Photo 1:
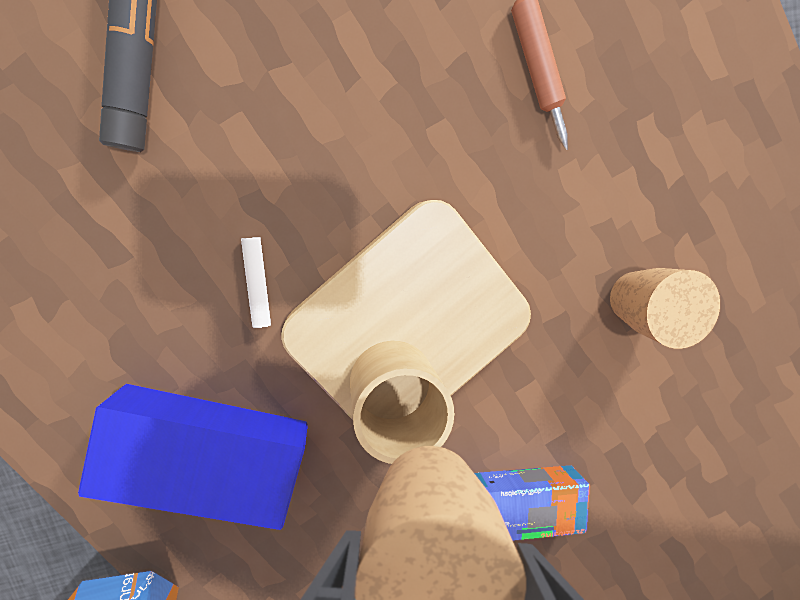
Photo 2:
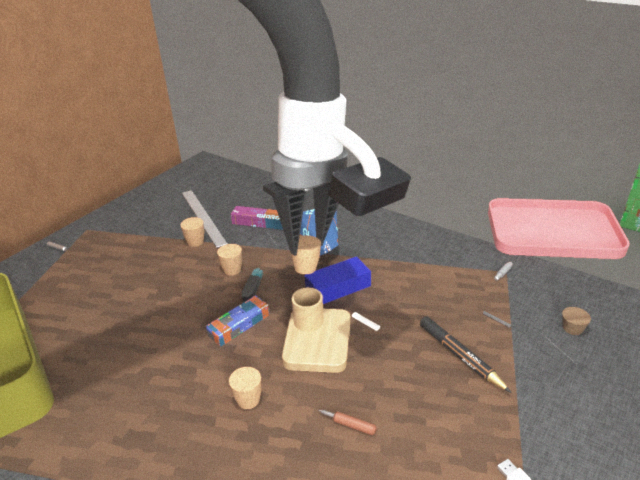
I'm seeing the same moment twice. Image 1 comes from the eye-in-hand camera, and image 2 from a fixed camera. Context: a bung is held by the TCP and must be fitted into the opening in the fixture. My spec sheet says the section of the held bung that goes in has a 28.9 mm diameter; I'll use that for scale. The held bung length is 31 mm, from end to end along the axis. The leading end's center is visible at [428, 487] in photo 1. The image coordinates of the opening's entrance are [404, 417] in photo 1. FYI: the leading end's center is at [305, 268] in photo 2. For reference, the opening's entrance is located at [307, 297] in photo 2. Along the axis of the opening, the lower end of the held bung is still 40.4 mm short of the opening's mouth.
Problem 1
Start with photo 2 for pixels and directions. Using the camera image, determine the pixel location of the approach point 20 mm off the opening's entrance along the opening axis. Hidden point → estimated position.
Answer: [306, 283]
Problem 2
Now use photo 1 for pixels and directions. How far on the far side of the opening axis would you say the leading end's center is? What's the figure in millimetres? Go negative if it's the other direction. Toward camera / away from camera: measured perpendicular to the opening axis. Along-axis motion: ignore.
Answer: 0
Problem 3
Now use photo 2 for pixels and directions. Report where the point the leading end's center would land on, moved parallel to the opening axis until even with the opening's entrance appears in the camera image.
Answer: [307, 297]
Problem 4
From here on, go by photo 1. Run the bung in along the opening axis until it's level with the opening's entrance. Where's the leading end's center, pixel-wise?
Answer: [404, 417]
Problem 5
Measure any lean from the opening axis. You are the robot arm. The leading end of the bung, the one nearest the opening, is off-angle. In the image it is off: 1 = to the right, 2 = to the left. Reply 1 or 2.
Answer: 1
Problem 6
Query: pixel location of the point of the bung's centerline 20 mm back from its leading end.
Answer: [435, 545]
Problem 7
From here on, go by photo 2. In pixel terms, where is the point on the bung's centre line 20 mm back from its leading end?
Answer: [305, 252]
